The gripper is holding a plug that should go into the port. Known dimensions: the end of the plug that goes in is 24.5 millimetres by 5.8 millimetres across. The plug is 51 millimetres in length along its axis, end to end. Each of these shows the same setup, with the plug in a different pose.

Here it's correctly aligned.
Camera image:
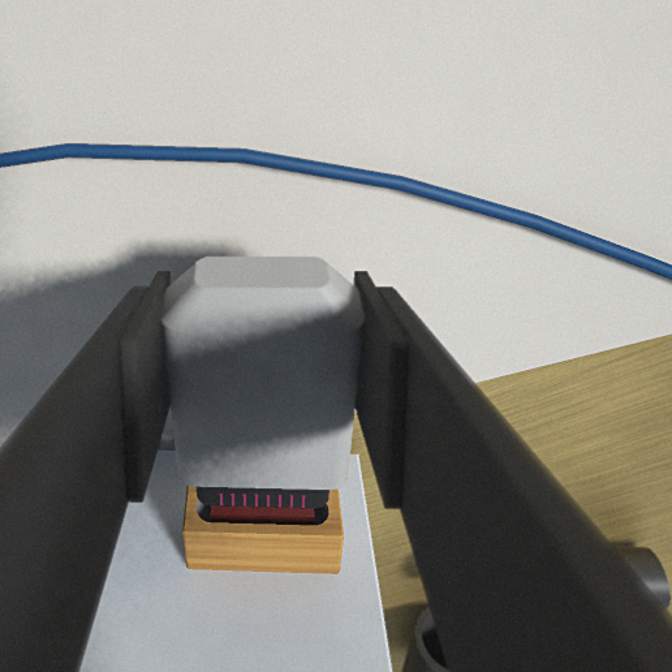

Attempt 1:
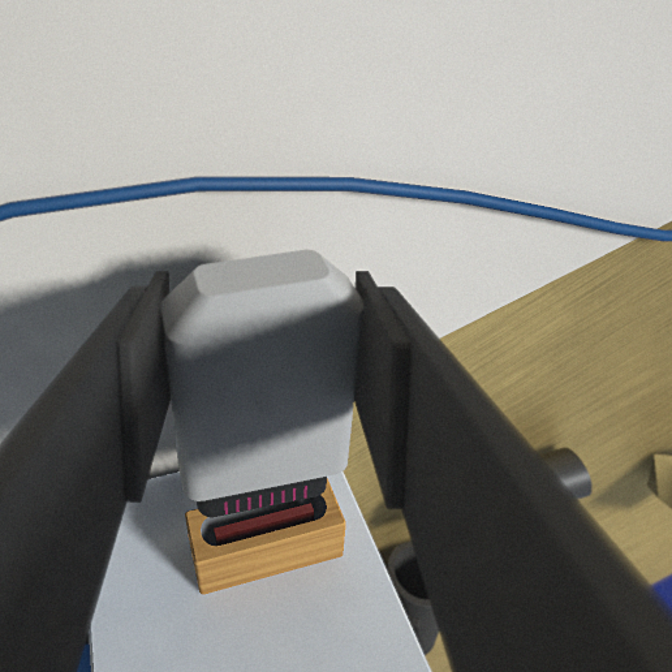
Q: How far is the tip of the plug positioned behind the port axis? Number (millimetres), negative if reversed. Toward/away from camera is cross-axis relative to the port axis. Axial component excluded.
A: 0.0

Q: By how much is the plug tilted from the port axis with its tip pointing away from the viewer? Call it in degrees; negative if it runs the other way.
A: -3

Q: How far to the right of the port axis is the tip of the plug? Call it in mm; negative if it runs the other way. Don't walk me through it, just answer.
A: -0.2
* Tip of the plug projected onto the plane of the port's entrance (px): (263, 517)
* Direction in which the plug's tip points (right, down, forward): [0.04, 0.85, 0.53]

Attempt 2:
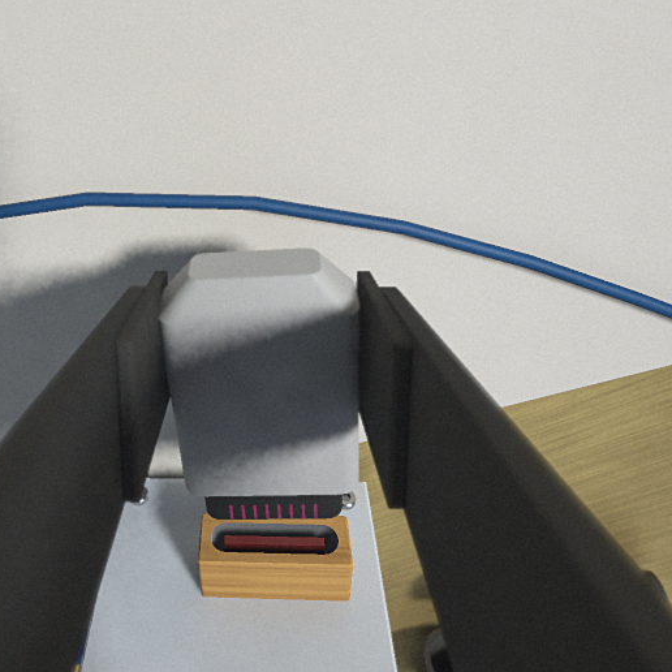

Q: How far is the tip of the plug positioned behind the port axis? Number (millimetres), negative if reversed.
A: -3.3

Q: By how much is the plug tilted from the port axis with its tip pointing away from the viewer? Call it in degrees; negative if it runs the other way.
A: -4

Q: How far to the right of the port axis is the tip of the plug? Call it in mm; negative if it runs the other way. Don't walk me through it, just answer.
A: -0.1
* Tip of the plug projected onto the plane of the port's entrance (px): (274, 554)
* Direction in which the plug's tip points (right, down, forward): [0.09, 0.89, 0.45]

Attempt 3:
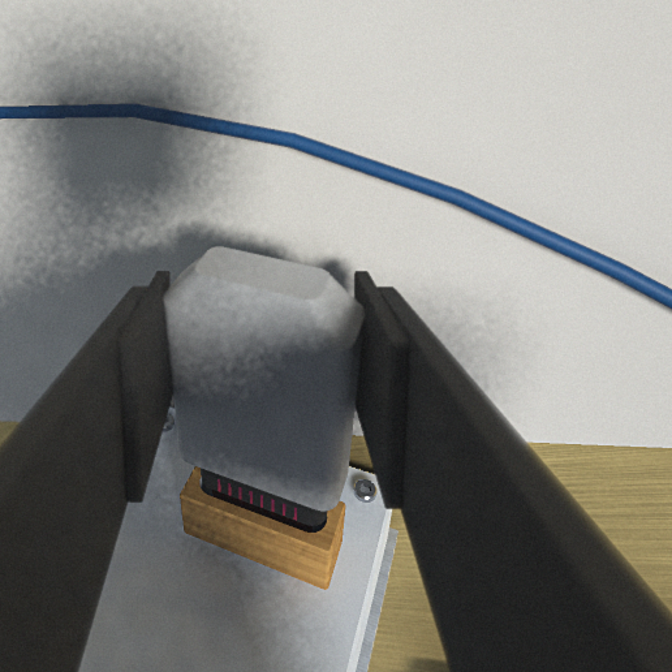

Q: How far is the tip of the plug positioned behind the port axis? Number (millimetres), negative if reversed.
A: -0.1

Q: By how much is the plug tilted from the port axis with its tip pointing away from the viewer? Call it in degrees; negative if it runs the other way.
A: 0

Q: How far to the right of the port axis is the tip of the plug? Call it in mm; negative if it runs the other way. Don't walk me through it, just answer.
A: 0.2
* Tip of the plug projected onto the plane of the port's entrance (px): (262, 499)
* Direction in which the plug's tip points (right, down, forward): [0.04, 0.85, 0.53]

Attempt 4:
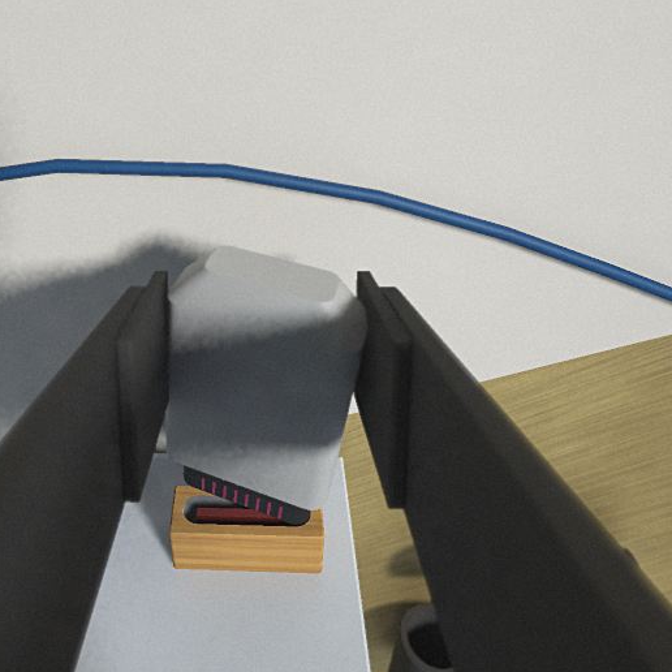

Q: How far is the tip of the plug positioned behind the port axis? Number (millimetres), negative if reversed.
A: -2.2

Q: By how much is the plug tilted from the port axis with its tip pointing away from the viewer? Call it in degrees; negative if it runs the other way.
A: 0

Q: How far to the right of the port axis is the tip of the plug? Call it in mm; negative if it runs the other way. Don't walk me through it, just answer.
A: -0.2
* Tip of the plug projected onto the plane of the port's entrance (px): (246, 520)
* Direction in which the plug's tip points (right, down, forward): [-0.05, 0.84, 0.53]

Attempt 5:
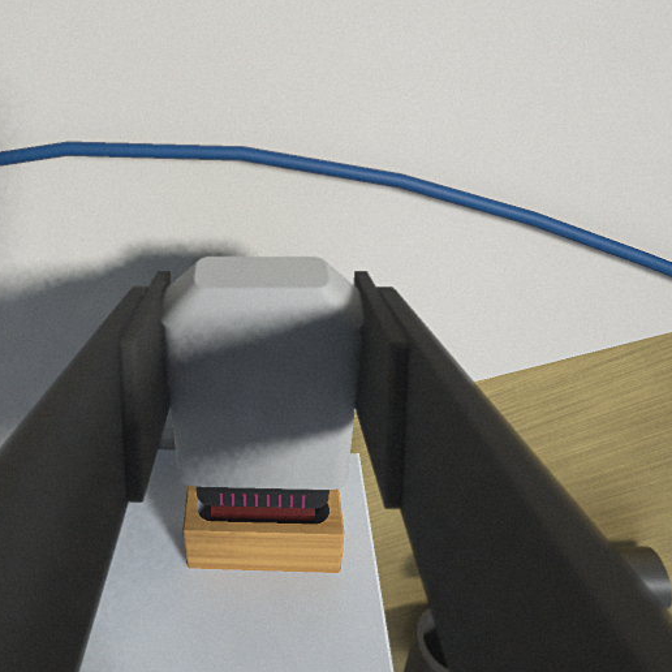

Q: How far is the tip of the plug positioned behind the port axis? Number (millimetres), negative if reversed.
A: 0.0

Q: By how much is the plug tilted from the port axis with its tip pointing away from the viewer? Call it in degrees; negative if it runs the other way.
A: 0

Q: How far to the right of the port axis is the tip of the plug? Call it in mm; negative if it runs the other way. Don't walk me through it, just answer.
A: -0.1
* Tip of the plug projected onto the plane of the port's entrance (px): (262, 507)
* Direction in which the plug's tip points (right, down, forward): [0.04, 0.85, 0.53]

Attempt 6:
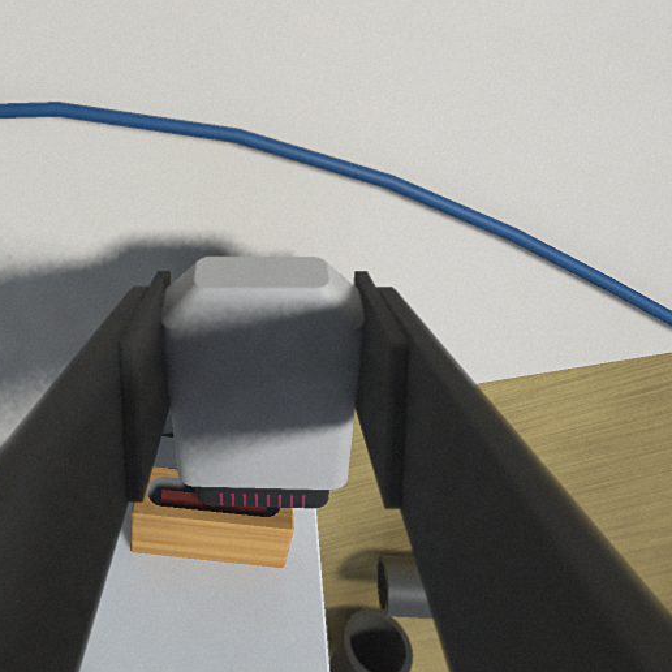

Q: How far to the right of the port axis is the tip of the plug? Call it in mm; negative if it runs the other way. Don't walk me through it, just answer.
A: 8.6
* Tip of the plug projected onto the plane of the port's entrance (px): (261, 499)
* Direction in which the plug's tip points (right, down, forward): [0.04, 0.85, 0.53]

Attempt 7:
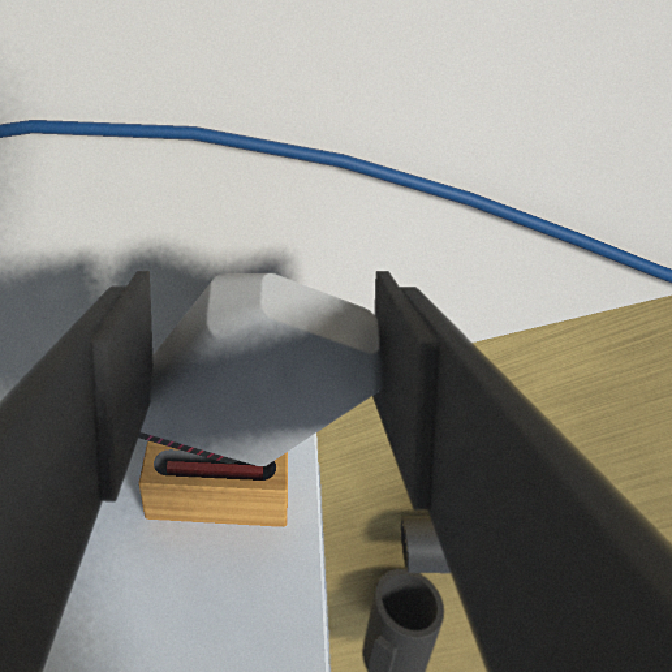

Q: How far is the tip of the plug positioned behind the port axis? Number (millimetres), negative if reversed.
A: 1.0

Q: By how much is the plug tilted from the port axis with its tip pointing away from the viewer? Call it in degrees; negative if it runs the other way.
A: 21

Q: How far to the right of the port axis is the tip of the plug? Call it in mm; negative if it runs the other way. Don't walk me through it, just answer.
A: -5.6
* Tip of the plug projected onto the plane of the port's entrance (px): (186, 463)
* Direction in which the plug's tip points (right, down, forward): [-0.41, 0.58, 0.70]
